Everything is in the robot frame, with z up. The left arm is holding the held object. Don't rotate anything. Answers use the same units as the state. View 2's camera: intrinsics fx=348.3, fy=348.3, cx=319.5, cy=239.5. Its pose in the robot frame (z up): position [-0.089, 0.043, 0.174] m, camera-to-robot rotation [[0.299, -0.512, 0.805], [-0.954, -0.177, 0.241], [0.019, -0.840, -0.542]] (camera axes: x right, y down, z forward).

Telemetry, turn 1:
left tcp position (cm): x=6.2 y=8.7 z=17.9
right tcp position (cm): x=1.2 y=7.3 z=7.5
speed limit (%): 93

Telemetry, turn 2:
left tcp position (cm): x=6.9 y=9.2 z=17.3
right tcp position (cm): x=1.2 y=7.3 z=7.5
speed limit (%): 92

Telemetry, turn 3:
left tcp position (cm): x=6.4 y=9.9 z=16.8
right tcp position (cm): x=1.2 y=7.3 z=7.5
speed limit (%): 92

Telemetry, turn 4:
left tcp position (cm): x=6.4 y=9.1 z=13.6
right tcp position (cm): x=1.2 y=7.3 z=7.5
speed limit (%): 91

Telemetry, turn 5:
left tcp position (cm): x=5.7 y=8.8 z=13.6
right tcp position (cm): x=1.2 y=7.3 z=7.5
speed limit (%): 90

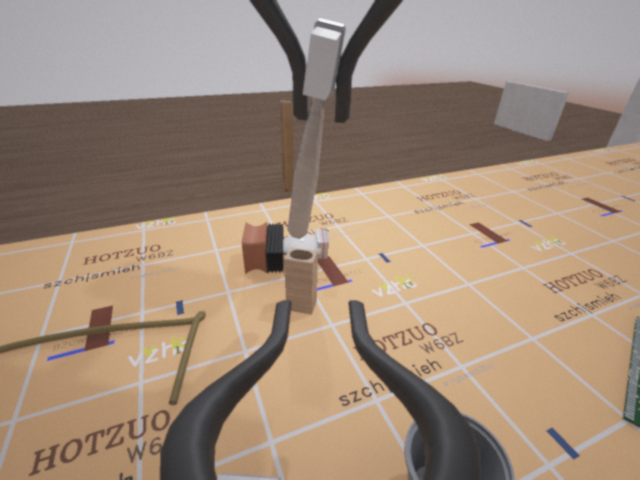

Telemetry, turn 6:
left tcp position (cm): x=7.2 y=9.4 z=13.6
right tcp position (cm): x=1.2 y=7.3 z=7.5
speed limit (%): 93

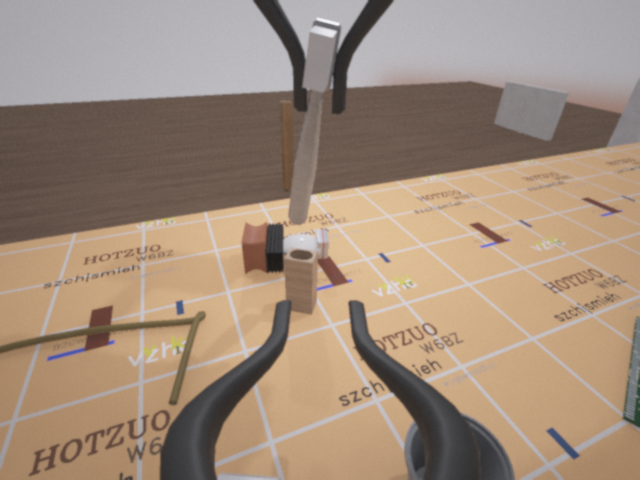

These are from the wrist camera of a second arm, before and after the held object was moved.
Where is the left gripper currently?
x=7.2 y=9.4 z=13.6
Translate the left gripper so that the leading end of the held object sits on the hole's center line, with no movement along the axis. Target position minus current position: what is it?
x=-0.2 y=-0.3 z=0.0
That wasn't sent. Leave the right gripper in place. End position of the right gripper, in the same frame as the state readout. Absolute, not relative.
x=1.2 y=7.3 z=7.5
